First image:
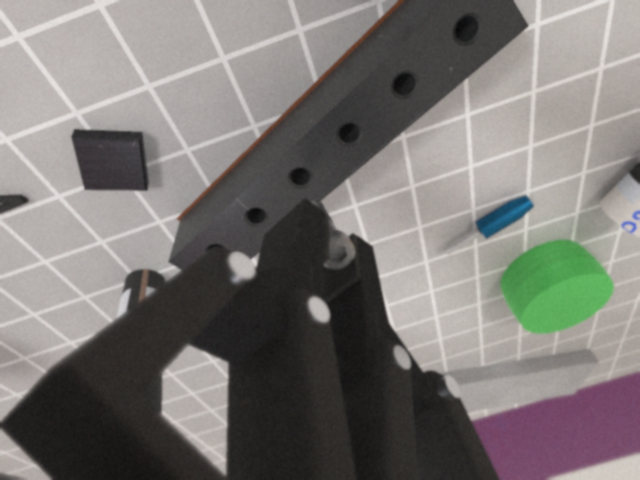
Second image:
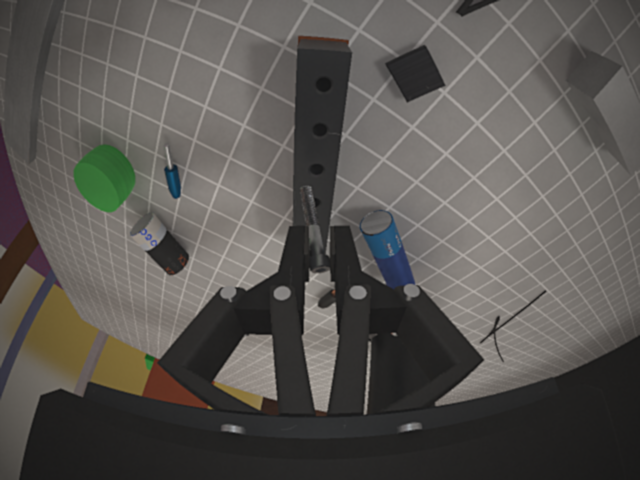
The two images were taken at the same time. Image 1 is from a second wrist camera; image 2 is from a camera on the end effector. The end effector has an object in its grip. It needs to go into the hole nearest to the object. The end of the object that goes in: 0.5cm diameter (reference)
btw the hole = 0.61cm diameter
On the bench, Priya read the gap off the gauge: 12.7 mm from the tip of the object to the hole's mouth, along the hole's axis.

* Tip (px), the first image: [315, 208]
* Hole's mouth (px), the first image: [300, 178]
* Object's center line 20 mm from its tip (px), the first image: [325, 229]
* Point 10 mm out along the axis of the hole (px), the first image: [301, 195]
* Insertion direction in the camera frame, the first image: [-0.08, -0.61, 0.79]
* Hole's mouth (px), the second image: [316, 170]
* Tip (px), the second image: [305, 188]
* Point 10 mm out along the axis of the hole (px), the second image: [316, 183]
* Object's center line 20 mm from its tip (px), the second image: [313, 230]
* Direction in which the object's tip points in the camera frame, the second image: [-0.17, -0.89, 0.43]
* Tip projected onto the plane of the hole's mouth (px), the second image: [306, 171]
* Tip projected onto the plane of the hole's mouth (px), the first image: [312, 185]
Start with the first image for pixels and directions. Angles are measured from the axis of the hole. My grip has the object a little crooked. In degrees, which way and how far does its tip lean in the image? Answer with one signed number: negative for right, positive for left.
5°
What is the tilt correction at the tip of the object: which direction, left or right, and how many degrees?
Right, 5°
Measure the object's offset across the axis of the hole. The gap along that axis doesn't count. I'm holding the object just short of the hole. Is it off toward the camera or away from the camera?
It's off away from the camera.
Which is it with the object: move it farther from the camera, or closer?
Move it closer to the camera, 3 mm.
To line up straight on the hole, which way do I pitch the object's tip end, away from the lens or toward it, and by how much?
Toward the lens, 18°
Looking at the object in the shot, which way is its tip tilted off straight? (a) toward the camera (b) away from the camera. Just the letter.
b
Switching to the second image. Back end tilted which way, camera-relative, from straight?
Away from the camera.
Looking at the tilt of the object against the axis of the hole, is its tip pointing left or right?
Left
